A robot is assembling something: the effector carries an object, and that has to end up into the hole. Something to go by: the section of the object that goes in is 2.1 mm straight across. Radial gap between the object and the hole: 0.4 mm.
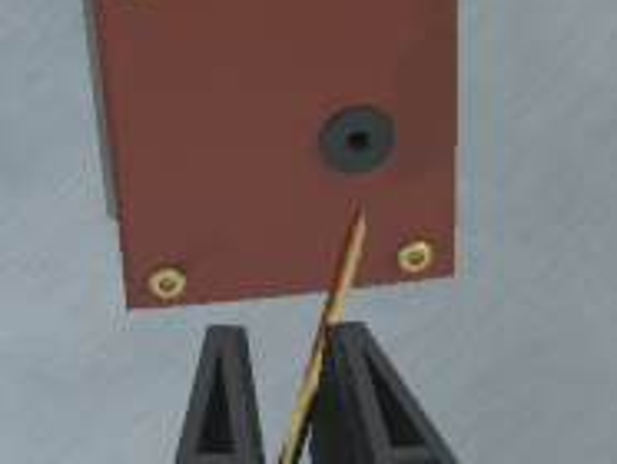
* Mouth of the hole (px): (358, 143)
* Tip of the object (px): (361, 208)
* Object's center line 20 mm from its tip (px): (325, 339)
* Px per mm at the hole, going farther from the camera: 7.1
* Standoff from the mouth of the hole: 10.3 mm
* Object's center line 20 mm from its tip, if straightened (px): (390, 316)
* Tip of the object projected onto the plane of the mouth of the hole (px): (348, 161)
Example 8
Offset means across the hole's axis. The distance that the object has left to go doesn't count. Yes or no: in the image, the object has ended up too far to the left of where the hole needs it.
Yes
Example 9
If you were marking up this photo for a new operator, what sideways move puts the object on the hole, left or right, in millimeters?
Right, 1.7 mm
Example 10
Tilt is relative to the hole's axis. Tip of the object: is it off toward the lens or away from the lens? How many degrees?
Toward the lens, 5°
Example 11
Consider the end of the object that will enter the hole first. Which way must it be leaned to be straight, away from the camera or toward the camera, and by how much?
Away from the camera, 5°
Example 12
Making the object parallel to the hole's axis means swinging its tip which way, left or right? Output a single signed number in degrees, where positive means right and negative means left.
-20
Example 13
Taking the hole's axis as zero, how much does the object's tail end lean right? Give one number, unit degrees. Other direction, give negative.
-20
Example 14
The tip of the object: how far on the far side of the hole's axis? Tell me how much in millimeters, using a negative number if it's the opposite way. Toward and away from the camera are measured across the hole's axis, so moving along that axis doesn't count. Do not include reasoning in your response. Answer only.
2.1
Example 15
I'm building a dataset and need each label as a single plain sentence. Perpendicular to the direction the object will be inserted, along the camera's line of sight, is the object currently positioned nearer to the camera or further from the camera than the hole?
It is positioned further from the camera.
